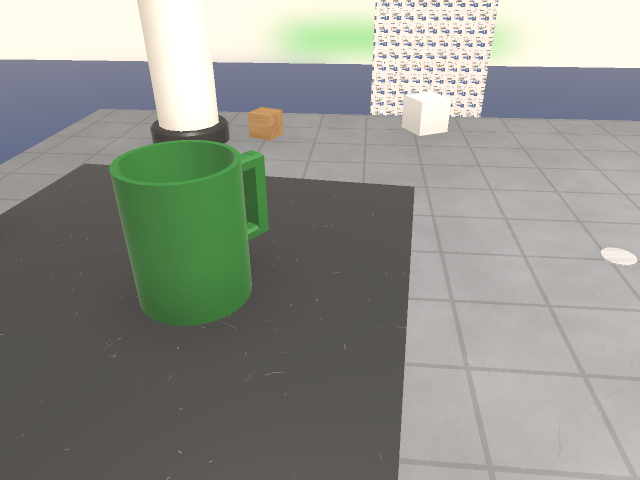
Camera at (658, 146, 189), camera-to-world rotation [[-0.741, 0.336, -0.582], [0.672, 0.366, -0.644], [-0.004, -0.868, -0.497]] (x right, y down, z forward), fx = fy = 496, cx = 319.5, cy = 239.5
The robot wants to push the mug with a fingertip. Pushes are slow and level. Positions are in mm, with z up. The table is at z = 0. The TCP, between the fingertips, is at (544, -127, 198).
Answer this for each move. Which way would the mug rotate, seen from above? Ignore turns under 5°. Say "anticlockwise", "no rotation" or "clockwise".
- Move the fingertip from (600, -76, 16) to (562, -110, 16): clockwise
